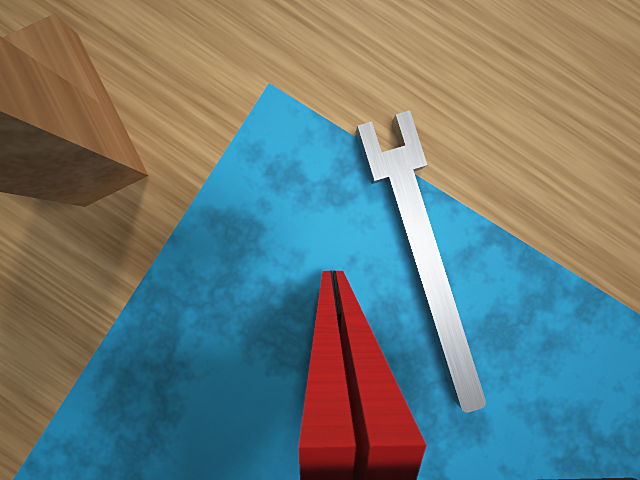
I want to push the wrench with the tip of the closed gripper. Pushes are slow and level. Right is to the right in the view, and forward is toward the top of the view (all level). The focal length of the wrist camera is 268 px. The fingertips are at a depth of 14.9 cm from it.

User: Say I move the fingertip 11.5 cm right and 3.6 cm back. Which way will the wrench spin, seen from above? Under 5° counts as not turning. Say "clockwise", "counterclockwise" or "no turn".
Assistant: counterclockwise
